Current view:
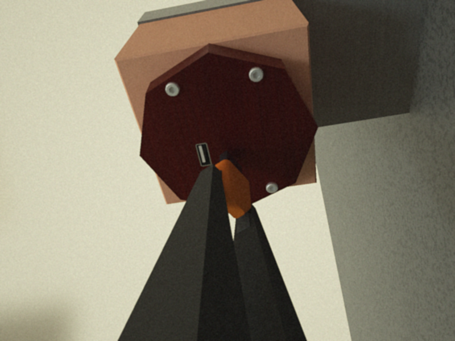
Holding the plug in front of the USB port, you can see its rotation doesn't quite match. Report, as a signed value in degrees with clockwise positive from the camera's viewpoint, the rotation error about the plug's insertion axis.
-27 degrees
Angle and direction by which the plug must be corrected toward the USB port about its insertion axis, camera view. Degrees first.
27° clockwise
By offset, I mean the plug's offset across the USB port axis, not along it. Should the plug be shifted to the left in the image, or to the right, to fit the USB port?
It should be shifted to the left.
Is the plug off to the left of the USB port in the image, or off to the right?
It's off to the right.
